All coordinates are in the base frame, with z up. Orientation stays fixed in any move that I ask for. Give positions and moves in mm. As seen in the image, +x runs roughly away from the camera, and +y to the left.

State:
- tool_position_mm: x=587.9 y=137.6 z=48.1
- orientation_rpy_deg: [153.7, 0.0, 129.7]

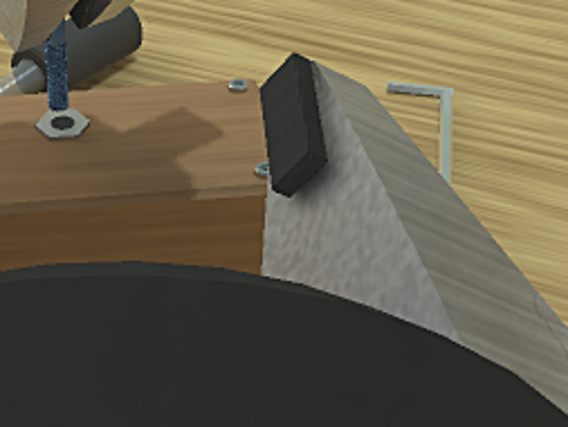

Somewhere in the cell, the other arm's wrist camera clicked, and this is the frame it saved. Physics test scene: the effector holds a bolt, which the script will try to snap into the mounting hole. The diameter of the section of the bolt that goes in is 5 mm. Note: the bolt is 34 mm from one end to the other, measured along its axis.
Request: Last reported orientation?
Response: [153.7, 0.0, 129.7]
